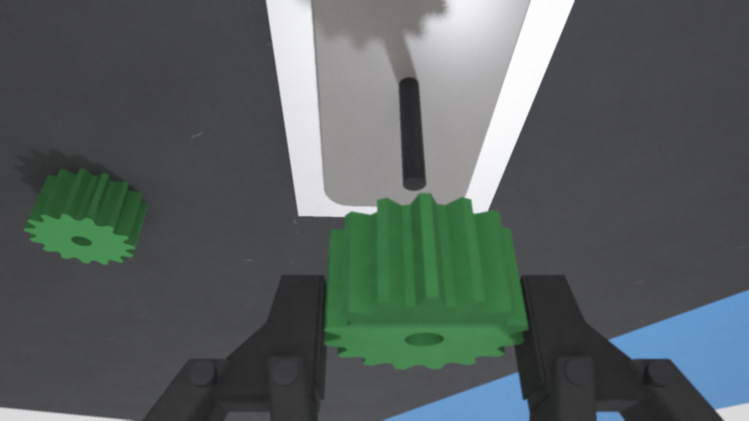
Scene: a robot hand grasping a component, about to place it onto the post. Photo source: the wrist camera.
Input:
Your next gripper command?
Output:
It's lined up and straight, so guide it straight on.
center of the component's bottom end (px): (418, 245)
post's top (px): (414, 184)
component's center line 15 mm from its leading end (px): (422, 307)
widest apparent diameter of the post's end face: 24 px
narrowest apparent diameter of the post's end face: 14 px
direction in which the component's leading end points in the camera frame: [0.00, -0.83, 0.56]
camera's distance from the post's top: 12.8 cm
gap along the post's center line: 18.2 mm
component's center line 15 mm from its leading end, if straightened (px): (422, 307)
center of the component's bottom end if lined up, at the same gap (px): (418, 247)
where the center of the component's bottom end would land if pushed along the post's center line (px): (414, 182)
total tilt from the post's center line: 0.2 deg
